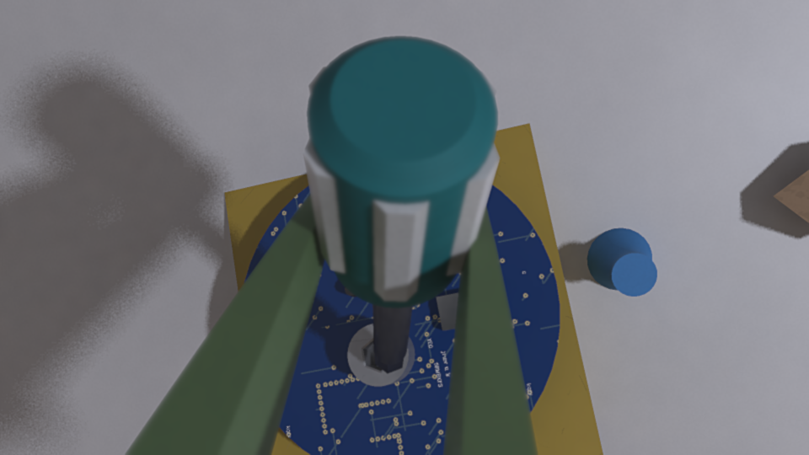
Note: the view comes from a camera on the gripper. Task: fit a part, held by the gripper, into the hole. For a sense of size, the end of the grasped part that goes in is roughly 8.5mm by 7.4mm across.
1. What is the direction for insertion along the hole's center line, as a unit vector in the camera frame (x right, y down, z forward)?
[0.17, 0.15, 0.97]
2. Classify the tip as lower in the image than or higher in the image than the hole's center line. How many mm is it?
1.0 mm lower
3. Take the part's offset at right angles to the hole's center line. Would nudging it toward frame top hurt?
No
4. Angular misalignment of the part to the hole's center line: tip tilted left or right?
Left
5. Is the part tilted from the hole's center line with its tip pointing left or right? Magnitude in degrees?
11 degrees left
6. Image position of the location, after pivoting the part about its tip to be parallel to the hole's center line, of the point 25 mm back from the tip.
[369, 359]
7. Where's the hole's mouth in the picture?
[377, 354]
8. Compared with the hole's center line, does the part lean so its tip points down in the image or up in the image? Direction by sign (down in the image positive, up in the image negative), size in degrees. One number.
16
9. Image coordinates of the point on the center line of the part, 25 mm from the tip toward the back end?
[391, 330]
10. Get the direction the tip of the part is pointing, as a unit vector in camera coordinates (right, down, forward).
[-0.03, 0.41, 0.91]
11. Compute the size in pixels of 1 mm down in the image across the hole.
3.6
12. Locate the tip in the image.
[389, 358]
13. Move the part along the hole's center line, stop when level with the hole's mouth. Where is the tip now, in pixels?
[395, 358]
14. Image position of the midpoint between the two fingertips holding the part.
[401, 209]
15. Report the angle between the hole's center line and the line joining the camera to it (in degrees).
12
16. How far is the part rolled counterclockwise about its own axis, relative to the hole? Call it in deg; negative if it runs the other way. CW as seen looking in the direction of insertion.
-17
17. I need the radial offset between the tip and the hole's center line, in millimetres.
5.2
